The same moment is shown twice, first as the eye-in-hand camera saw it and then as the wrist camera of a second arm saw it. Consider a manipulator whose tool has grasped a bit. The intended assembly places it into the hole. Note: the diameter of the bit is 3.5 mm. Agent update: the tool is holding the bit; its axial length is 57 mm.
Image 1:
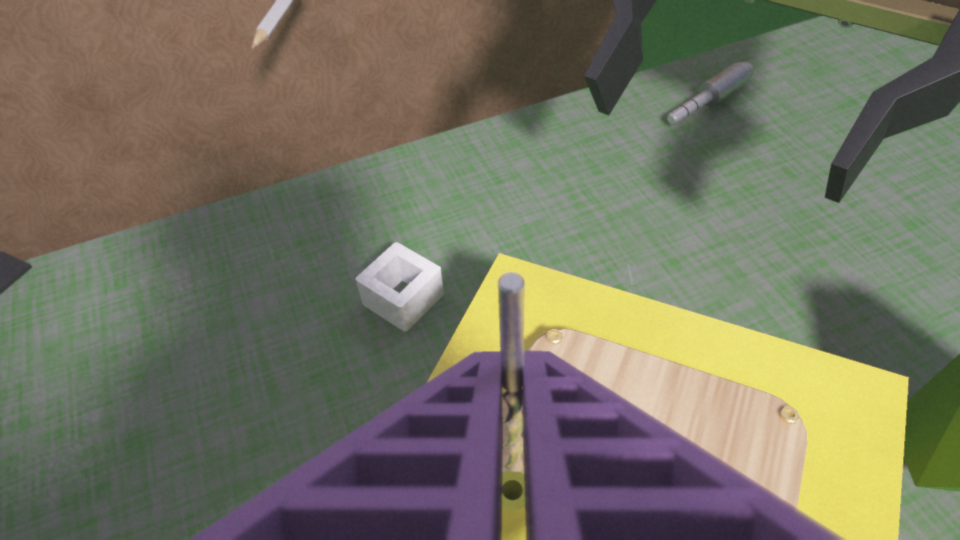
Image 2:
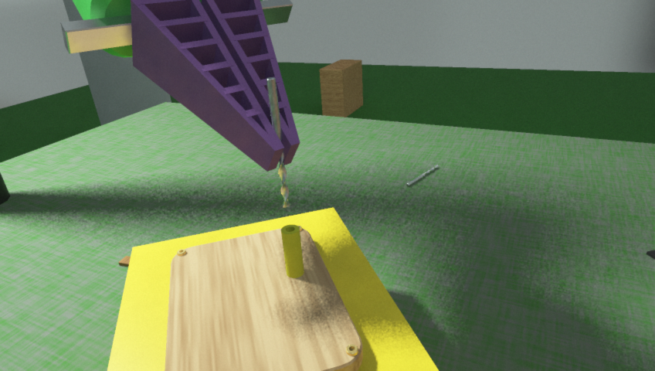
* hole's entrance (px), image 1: x=512, y=489
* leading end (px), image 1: x=513, y=467
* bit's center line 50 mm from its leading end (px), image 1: x=511, y=312
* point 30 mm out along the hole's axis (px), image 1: x=511, y=419
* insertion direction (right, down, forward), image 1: [0.04, 0.64, 0.76]
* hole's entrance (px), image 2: x=290, y=229
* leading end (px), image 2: x=286, y=206
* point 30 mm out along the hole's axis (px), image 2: x=283, y=169
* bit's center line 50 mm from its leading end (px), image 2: x=272, y=95
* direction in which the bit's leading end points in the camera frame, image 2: [0.07, 0.90, 0.44]
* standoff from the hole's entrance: 11.9 mm
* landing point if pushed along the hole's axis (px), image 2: x=289, y=229
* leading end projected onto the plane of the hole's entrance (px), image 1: x=513, y=492
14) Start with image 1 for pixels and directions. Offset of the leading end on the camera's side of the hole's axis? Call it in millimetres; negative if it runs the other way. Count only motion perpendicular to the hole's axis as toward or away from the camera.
+0.4
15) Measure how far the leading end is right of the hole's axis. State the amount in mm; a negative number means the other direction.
+0.2
